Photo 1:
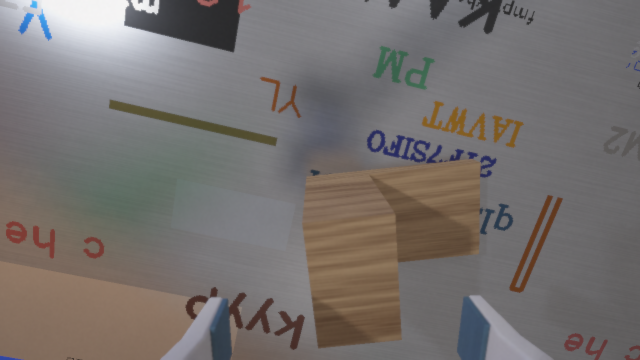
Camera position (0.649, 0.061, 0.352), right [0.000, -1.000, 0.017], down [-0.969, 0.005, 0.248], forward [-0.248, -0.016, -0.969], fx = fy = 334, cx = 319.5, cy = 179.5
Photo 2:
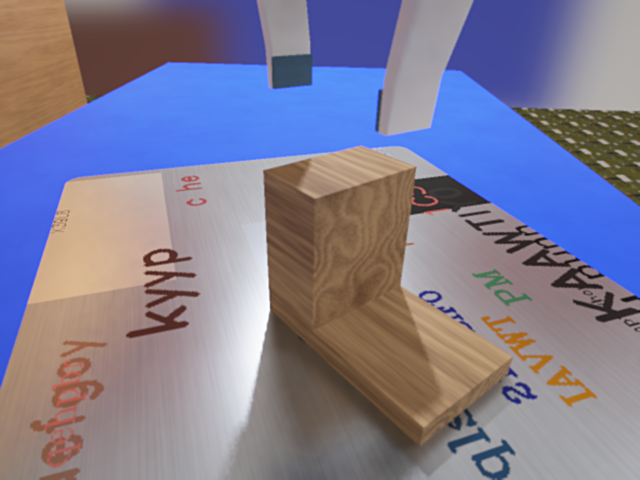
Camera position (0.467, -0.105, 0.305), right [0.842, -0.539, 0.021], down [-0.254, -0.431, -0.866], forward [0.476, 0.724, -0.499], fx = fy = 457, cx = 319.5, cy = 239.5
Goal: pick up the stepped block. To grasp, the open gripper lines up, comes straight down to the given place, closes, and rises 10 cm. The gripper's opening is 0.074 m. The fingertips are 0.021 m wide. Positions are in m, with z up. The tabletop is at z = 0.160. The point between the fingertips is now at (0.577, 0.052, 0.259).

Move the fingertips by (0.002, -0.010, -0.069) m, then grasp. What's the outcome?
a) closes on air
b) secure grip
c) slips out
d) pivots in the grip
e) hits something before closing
b
